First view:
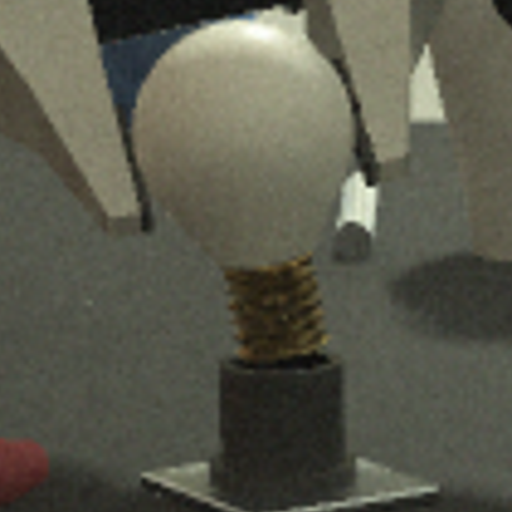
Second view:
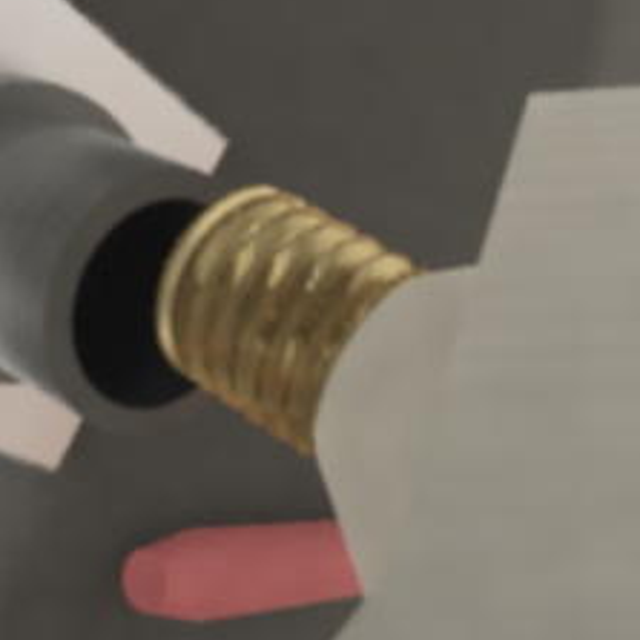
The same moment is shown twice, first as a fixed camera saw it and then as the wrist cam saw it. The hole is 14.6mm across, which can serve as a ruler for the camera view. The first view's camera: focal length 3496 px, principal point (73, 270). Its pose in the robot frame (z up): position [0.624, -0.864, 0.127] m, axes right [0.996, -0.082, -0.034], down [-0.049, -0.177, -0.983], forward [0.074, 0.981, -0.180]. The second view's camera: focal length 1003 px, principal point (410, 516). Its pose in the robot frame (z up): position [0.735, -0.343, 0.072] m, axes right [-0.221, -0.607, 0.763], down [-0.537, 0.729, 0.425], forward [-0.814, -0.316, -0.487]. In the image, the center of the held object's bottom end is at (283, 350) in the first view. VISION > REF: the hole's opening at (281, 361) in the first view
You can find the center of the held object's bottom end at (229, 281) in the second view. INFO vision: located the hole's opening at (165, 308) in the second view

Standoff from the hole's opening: 2.4 mm
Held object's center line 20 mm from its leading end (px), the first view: (258, 216)
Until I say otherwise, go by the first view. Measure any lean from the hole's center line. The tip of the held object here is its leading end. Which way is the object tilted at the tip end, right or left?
Right
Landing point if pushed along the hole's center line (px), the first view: (284, 366)
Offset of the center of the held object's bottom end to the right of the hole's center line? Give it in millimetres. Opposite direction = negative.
0.5
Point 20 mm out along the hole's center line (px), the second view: (391, 421)
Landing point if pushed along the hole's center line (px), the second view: (205, 270)
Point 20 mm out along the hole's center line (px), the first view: (277, 225)
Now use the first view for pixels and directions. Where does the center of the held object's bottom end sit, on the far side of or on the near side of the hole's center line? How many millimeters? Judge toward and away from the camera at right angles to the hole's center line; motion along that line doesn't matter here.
3.9 mm to the near side
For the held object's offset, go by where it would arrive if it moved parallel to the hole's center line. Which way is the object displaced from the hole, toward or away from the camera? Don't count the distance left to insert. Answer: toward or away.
toward
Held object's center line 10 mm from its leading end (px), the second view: (342, 349)
